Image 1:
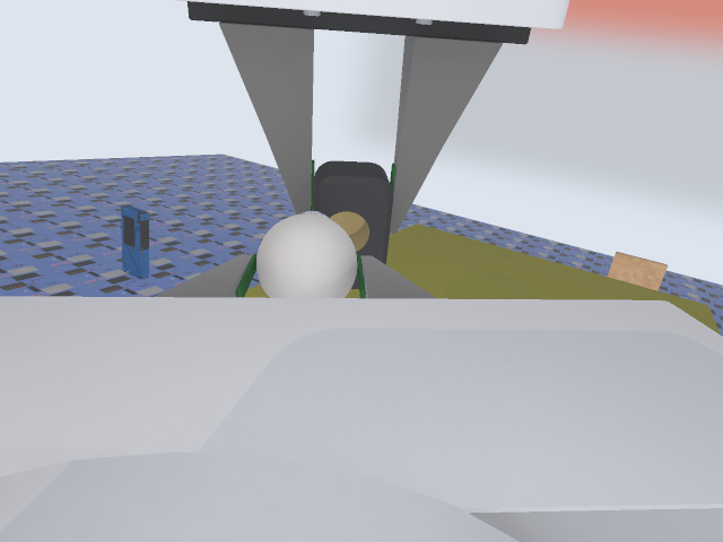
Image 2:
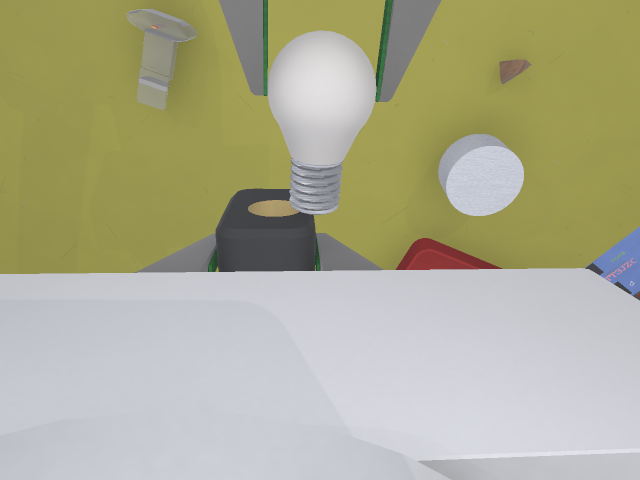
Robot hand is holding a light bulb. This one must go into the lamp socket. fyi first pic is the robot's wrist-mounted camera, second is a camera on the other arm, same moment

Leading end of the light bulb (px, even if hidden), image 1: (313, 231)
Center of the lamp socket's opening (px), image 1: (346, 233)
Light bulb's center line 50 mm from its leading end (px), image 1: (304, 280)
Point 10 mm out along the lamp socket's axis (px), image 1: (347, 244)
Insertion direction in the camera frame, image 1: [-0.08, -0.50, 0.86]
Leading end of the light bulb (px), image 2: (314, 204)
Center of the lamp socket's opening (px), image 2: (275, 207)
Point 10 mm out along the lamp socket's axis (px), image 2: (274, 178)
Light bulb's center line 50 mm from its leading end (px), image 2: (325, 39)
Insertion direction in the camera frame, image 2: [-0.02, 0.93, 0.37]
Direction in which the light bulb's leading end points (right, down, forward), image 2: [-0.07, 0.86, 0.50]
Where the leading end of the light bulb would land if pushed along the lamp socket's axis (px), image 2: (314, 209)
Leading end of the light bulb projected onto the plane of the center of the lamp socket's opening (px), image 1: (313, 229)

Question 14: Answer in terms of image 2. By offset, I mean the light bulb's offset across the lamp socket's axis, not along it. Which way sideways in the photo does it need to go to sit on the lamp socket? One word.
left

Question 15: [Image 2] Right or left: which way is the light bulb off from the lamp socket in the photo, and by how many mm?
Right, 13.0 mm

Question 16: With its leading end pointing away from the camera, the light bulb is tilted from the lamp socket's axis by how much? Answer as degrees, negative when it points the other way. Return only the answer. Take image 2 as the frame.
9

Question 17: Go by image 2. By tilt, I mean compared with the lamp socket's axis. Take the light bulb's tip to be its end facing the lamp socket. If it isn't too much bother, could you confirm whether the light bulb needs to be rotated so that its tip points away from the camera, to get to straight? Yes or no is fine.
No

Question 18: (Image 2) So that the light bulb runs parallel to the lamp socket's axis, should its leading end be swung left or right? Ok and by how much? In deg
Right, 2°

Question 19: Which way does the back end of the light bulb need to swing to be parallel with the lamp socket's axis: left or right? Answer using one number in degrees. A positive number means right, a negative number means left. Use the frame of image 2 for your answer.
-2

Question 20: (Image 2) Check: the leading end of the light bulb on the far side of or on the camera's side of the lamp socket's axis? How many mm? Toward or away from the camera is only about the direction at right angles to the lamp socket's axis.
Camera's side, 1.3 mm

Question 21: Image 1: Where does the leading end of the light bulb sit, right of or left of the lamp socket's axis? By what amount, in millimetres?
Left, 12.8 mm

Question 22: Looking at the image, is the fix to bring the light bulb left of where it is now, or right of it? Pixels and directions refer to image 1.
The fix is to bring it right.
